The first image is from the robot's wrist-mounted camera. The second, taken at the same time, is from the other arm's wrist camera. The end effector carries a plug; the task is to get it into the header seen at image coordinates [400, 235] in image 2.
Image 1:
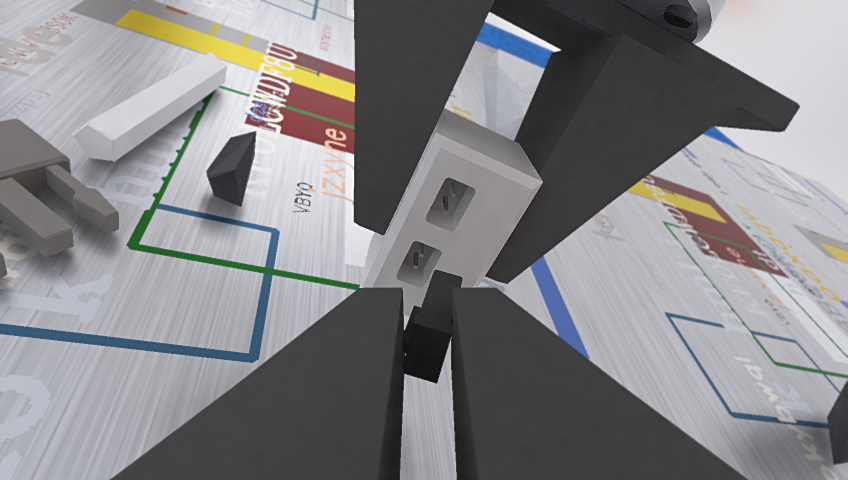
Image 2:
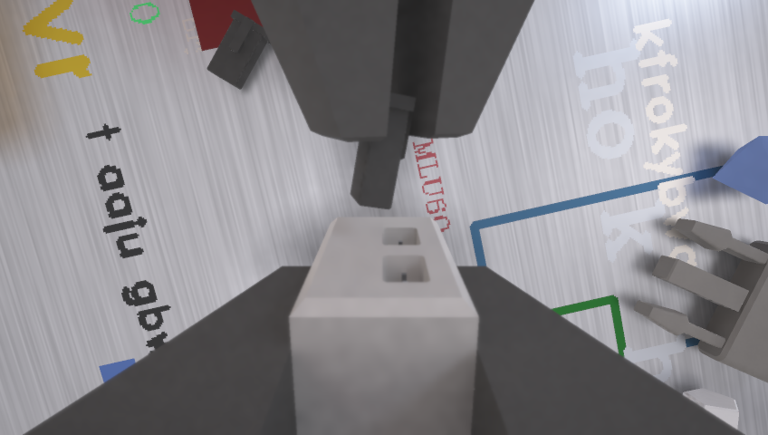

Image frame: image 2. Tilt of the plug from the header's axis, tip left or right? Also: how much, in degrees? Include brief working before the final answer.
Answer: Tip at (369, 202)
10 mm back along its center line: (379, 142)
If it were straight, that would be at (368, 141)
The difference has a component of 11.0 px right
At about 6.21 px/mm, that's 11.0 / 6.21 = 1.8 mm
Its tail end leans asin(1.8 / 10) = 10° that way, so its tip points left
Answer: 10 degrees left

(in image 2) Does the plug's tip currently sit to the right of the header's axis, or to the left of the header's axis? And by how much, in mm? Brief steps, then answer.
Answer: Tip at (369, 202), header at (400, 235)
Gap along the axis ≈ 5.9 mm
Pushed straight in, it lands at (369, 235)
Its miss has a component of 31.1 px left
Scale that way ≈ 5.87 px/mm
Offset = 31.1 / 5.87 = 5.3 mm
Answer: 5.3 mm left

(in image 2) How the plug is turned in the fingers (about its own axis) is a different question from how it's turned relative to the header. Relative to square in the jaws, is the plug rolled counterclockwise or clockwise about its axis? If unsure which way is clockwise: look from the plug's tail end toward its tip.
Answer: Clockwise

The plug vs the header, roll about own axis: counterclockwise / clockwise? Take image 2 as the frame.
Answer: Counterclockwise

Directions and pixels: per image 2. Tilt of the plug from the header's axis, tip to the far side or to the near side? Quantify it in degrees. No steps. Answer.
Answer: 4 degrees to the near side

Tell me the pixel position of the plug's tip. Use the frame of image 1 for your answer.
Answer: (443, 291)

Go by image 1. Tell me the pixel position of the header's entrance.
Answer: (418, 265)

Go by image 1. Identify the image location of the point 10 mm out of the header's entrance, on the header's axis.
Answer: (417, 294)

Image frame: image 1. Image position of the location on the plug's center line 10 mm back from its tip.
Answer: (434, 324)

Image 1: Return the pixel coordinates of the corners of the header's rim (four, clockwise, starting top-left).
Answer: (414, 239), (443, 251), (422, 289), (394, 278)

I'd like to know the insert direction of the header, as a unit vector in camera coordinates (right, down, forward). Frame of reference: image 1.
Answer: [0.01, -0.47, 0.88]

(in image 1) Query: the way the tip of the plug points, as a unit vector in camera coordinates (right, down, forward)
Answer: [0.20, -0.45, 0.87]

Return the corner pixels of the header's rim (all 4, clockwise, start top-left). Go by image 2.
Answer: (382, 227), (416, 227), (421, 245), (382, 245)

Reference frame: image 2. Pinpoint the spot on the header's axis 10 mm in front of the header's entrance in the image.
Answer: (401, 177)

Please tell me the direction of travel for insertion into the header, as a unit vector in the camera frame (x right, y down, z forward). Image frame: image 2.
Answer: [0.00, 0.96, 0.27]

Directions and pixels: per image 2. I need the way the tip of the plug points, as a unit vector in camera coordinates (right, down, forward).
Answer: [-0.18, 0.96, 0.20]

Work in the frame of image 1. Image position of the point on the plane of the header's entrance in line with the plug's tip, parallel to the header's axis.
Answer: (442, 275)
